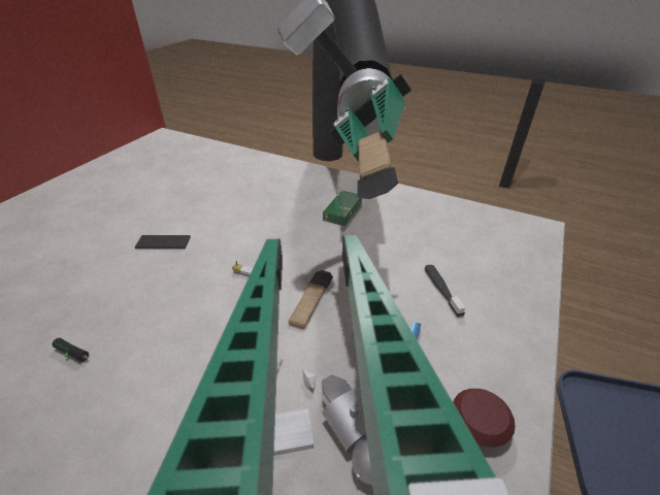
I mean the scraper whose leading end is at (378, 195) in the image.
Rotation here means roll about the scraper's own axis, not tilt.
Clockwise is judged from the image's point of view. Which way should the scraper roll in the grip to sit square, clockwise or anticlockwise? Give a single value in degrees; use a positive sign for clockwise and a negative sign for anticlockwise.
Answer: -17
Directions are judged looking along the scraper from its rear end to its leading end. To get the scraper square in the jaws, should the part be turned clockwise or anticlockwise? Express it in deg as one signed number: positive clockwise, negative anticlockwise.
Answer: 17
